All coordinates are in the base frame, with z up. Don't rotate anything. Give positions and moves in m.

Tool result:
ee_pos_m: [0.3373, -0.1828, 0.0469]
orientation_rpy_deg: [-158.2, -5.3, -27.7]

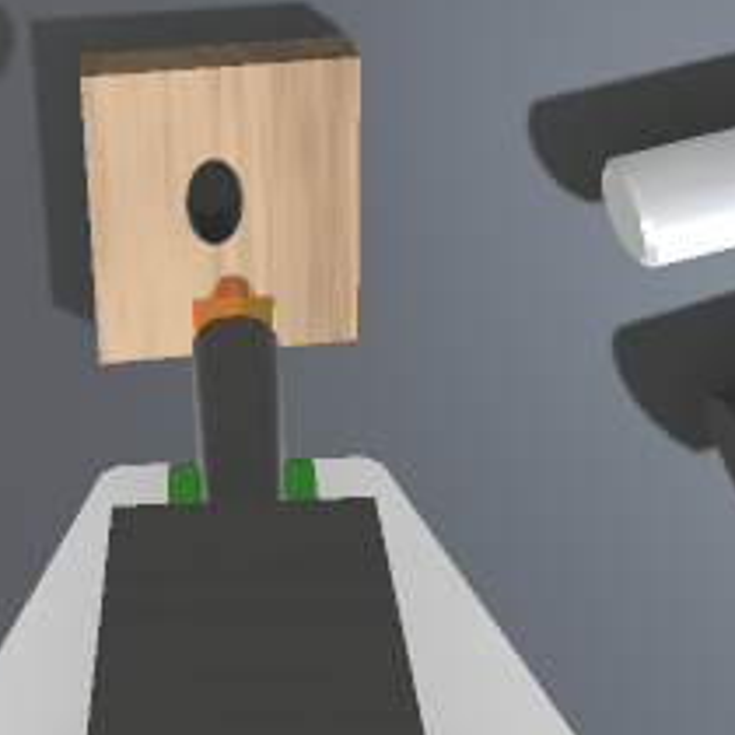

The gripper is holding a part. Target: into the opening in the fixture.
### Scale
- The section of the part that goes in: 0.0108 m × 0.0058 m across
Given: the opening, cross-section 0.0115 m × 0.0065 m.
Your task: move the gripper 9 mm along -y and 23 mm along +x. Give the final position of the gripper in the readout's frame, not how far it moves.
[0.3603, -0.1918, 0.0469]
